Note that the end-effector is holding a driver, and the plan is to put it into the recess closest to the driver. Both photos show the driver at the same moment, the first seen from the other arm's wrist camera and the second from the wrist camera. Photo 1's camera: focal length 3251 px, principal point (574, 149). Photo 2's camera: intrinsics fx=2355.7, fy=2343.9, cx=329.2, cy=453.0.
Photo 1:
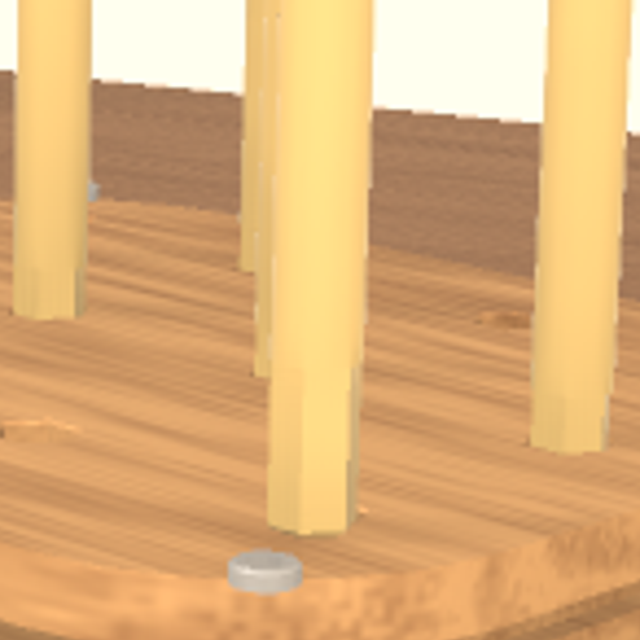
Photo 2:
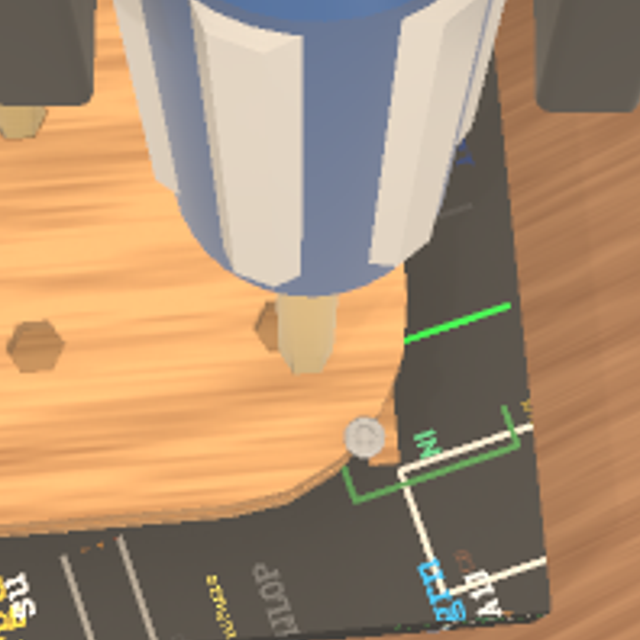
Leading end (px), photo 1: (311, 526)
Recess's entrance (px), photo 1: (319, 512)
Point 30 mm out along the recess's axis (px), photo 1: (336, 9)
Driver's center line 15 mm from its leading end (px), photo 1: (319, 274)
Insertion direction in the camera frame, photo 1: [-0.05, 0.98, 0.17]
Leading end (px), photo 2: (306, 351)
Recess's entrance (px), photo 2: (282, 325)
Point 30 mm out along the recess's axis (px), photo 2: (282, 258)
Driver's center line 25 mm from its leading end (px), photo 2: (307, 299)
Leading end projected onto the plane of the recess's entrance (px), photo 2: (306, 351)
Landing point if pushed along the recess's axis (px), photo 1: (311, 529)

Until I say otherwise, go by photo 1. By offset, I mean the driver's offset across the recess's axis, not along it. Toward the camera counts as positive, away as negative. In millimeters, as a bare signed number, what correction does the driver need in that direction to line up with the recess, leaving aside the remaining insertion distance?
-4

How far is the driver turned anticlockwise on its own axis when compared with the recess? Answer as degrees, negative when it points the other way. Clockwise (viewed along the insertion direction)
-3
